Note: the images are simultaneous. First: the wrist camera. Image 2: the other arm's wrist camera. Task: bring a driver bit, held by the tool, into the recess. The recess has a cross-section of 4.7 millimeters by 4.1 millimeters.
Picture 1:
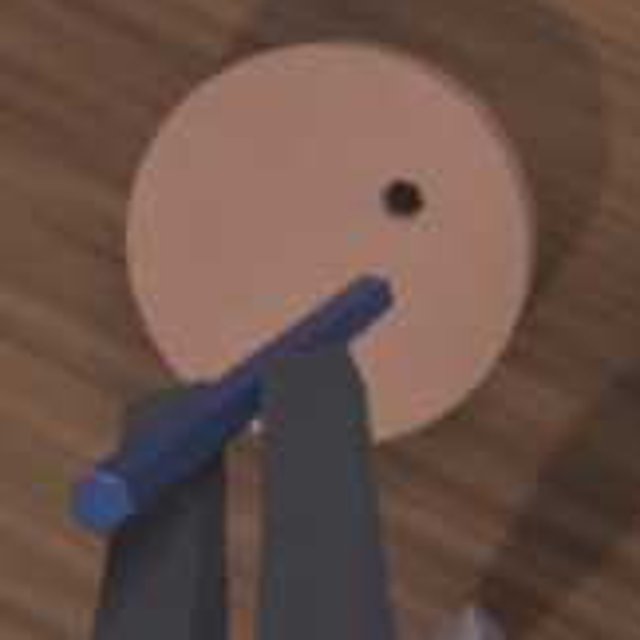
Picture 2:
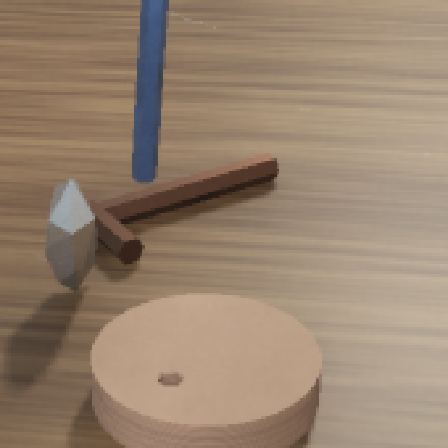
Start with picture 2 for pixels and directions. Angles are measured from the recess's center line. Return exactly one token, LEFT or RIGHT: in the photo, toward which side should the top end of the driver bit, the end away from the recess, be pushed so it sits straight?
LEFT
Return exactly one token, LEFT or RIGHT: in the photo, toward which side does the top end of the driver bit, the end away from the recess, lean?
RIGHT
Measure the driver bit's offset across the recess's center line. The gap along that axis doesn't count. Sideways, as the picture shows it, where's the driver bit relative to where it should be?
Too far left
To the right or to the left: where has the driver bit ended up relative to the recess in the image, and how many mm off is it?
To the left, 4.4 mm
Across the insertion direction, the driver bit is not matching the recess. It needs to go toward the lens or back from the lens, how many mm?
Toward the lens, 2.5 mm.
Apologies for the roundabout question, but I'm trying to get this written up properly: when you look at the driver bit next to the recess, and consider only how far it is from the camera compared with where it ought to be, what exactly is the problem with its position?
It's too far from the camera
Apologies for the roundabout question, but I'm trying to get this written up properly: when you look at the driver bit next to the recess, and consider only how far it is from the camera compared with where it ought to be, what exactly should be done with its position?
Move it closer to the camera
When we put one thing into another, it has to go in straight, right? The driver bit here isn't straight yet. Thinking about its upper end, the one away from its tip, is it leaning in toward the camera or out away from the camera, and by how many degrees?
Out away from the camera, 3.2 degrees.
